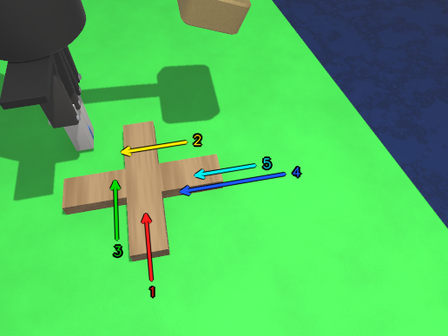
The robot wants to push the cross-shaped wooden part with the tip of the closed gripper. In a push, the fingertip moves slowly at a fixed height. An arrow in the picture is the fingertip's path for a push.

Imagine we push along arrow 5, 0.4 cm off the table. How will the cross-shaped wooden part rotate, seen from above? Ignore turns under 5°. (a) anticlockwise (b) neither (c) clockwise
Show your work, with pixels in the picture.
The push goes from (254, 165) to (196, 175).
In the picture, it goes mostly left.
The center of mass is at (144, 183).
The push's line passes through the center of mass.
Pushing left, through the center of mass, slides it with almost no turn.
Answer: b
